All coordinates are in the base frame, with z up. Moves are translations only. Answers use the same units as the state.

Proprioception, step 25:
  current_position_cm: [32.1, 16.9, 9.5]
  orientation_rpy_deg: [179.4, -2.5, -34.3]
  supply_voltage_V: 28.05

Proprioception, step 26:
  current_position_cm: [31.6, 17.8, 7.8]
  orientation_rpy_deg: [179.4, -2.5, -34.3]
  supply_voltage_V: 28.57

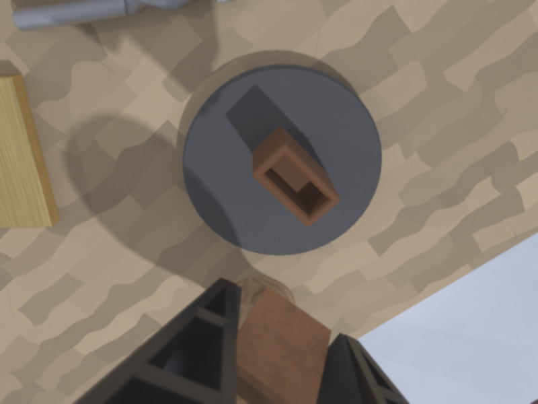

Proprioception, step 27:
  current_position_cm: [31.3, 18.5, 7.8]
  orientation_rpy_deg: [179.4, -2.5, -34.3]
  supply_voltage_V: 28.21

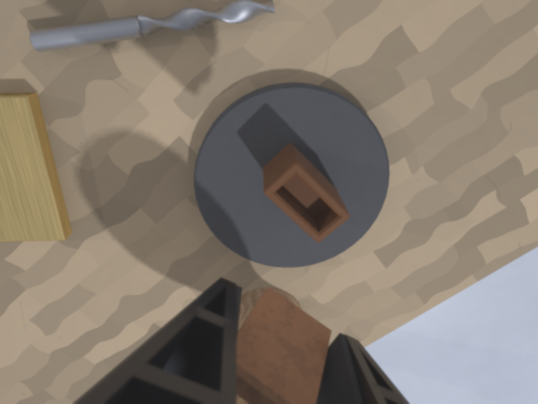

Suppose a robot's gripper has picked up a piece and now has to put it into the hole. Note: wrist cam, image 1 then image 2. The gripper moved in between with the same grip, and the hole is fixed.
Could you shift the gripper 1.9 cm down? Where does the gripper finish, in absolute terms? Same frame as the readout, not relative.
[31.3, 18.5, 5.9]

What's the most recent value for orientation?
[179.4, -2.5, -34.3]

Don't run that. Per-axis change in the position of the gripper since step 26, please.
[-0.3, 0.7, 0.0]

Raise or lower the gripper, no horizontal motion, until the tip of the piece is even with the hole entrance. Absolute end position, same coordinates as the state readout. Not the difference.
[31.3, 18.5, 3.8]
